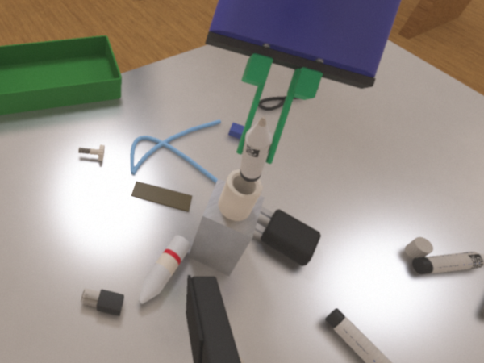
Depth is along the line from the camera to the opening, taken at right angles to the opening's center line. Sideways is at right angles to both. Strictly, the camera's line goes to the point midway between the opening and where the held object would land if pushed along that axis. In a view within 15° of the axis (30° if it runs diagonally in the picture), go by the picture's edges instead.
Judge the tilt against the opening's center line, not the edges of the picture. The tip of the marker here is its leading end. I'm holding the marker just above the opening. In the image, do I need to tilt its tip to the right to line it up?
No

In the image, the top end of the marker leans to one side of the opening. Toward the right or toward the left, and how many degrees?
Toward the left, 4°

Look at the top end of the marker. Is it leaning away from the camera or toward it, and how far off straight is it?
Toward the camera, 21 degrees

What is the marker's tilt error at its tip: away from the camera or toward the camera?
The tip is off by 21° away from the camera.

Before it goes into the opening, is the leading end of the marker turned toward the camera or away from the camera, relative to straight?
away
